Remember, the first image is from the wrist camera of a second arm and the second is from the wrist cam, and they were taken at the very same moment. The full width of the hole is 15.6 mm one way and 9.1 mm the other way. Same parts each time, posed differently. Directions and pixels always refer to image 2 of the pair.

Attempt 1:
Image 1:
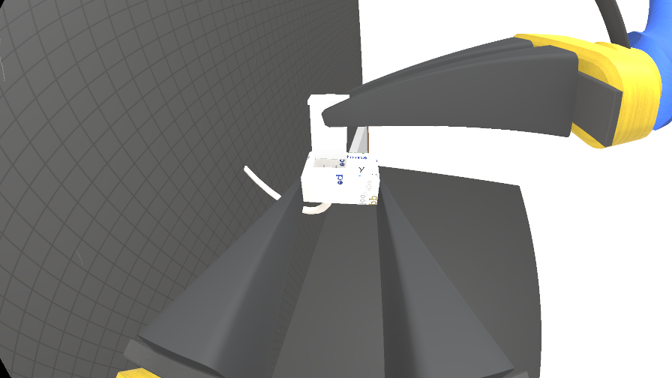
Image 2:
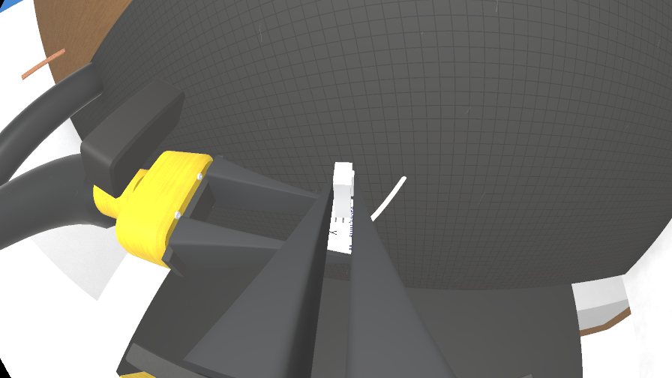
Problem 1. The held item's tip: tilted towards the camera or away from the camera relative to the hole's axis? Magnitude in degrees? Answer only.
0 deg

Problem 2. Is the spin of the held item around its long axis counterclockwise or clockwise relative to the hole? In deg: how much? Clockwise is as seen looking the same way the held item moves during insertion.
0 deg

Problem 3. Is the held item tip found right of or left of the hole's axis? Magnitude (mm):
0.0 mm
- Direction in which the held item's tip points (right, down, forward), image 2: [0.00, 0.71, 0.71]

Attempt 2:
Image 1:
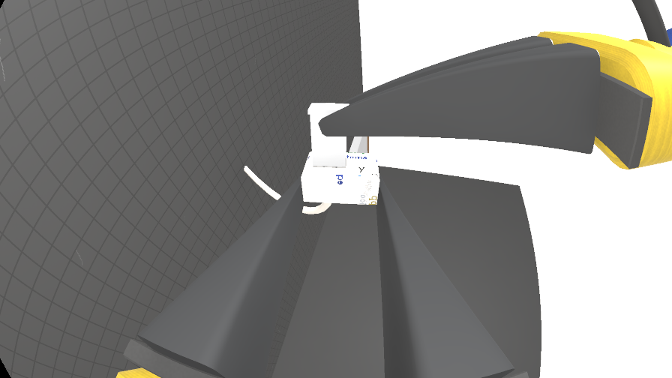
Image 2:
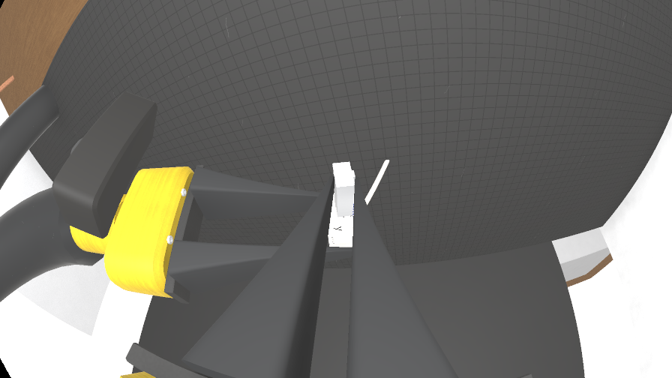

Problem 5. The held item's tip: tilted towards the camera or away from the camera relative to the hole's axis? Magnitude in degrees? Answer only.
0 deg

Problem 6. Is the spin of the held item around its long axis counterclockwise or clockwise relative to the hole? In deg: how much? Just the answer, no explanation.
0 deg

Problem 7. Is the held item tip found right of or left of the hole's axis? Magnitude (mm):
0.1 mm right
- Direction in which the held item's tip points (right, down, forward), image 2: [-0.01, 0.66, 0.75]

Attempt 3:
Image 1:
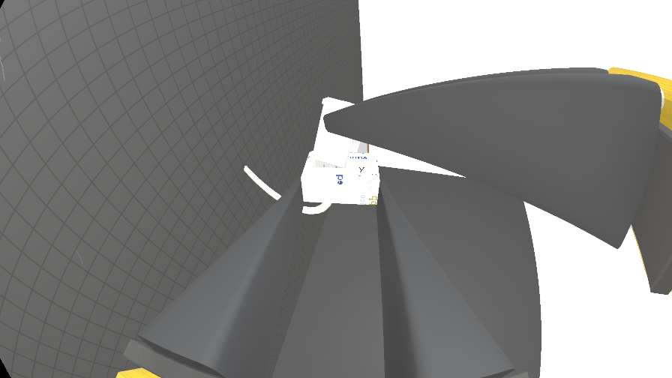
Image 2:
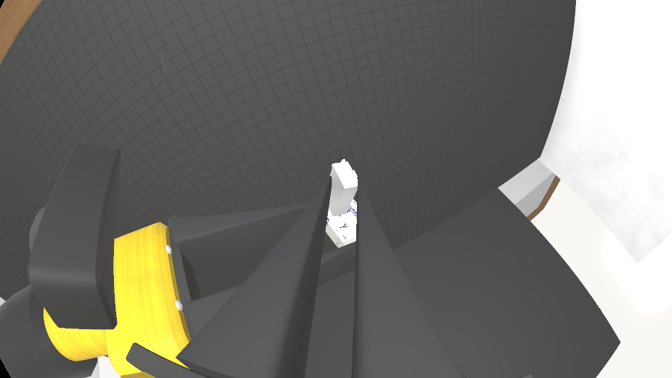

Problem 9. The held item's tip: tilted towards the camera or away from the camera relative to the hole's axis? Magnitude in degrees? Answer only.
6 deg away

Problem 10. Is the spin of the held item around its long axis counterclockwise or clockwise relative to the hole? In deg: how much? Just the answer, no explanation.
9 deg clockwise

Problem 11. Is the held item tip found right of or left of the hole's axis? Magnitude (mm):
1.5 mm left
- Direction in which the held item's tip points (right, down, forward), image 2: [-0.25, 0.62, 0.74]

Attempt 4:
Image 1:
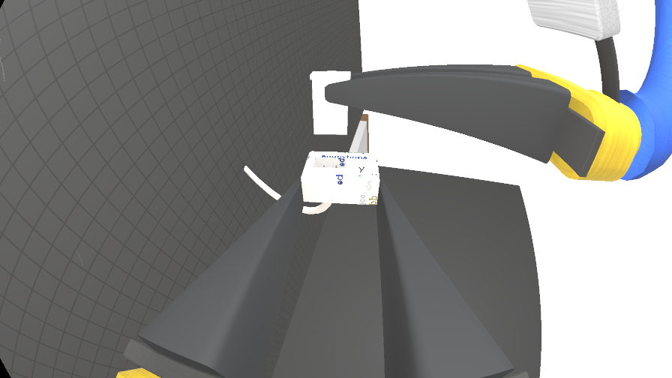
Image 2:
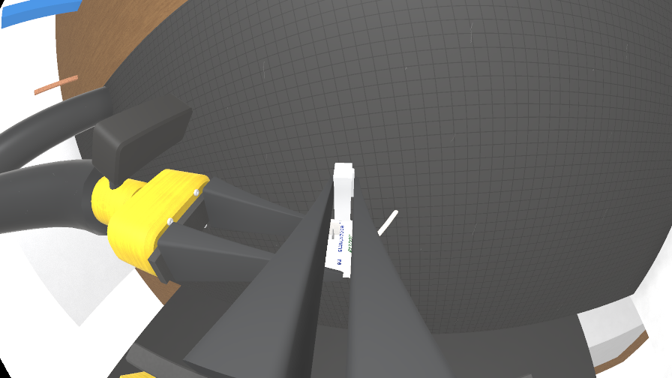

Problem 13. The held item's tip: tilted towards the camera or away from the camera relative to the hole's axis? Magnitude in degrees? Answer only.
0 deg

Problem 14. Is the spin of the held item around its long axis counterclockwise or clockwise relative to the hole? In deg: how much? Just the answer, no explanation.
1 deg counterclockwise

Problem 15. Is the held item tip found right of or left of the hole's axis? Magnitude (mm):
6.0 mm right
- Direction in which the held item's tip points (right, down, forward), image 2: [-0.01, 0.86, 0.51]
